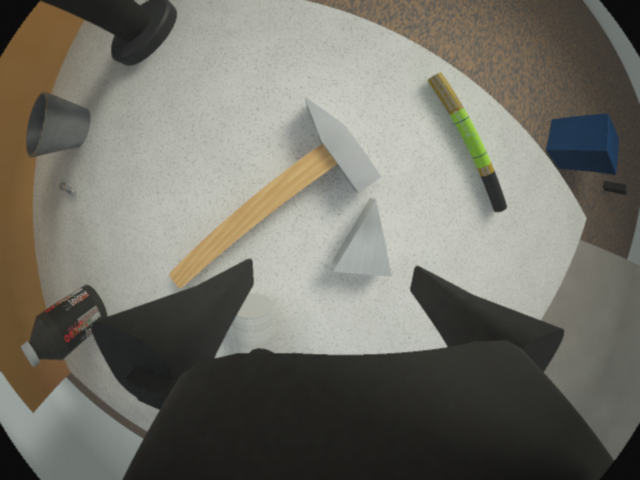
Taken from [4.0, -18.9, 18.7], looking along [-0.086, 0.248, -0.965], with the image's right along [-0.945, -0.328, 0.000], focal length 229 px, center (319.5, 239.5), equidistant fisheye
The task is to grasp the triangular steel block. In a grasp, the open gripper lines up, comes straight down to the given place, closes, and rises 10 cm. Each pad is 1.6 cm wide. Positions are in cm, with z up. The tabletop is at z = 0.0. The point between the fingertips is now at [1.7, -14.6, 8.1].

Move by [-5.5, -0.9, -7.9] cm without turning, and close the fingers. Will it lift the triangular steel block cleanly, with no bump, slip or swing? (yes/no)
no
